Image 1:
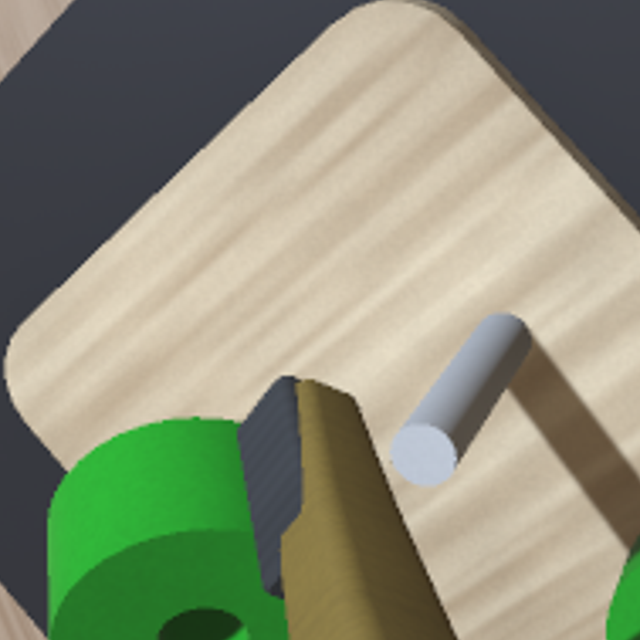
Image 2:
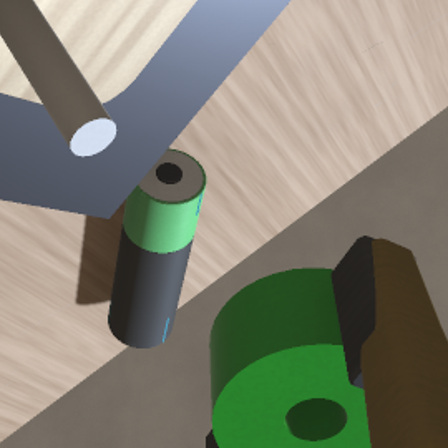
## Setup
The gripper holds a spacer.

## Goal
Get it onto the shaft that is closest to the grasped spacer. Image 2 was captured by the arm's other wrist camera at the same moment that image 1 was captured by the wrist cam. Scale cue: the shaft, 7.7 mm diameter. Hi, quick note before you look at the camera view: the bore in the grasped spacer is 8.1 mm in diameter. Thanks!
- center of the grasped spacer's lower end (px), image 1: (188, 523)
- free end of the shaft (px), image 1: (423, 455)
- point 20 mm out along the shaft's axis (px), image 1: (373, 526)
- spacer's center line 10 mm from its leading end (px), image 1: (197, 600)
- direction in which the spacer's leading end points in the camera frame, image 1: [-0.02, -0.60, 0.80]
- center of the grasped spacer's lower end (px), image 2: (305, 340)
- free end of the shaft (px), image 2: (93, 137)
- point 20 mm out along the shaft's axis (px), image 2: (154, 233)
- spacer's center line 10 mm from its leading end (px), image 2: (312, 392)
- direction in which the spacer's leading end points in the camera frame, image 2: [-0.02, -0.60, 0.80]
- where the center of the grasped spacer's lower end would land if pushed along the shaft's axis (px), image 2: (167, 139)
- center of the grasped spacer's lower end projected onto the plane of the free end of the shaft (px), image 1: (322, 378)

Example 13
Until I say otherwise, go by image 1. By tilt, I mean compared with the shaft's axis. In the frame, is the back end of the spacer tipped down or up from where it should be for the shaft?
down

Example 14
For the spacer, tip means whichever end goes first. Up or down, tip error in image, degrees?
Up 17°

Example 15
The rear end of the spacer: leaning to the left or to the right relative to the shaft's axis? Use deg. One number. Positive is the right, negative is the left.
+27

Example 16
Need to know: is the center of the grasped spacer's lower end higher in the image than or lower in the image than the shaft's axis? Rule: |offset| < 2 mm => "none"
higher

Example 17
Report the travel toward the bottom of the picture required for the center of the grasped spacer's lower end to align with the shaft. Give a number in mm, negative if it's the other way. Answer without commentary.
+7.3

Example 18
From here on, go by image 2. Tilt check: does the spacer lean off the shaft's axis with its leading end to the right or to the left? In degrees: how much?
right, 19°

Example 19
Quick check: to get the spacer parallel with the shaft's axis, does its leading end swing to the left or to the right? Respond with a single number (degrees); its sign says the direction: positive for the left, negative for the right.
+19
